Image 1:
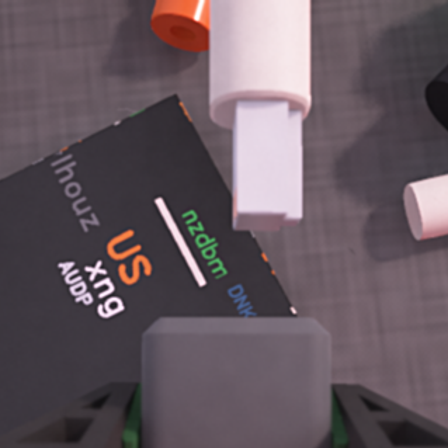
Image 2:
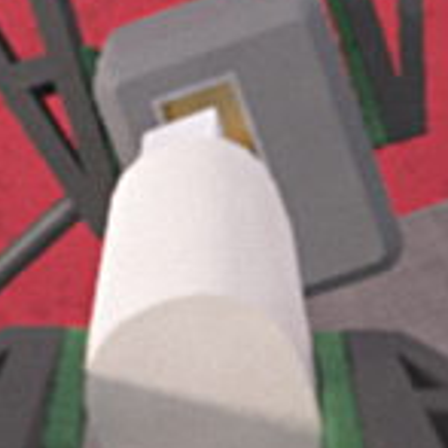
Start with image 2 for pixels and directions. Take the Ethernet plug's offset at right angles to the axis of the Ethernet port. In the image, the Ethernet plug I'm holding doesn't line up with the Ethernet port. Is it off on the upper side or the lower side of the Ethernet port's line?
upper
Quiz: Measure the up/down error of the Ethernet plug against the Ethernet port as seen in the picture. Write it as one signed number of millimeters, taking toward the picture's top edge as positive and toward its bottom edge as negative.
+1 mm
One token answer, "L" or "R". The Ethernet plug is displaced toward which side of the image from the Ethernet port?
L
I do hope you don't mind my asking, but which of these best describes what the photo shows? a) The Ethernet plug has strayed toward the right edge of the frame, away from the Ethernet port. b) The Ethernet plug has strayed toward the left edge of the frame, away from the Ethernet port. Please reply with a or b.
b
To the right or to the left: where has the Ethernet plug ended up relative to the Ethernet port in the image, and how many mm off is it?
To the left, 1 mm
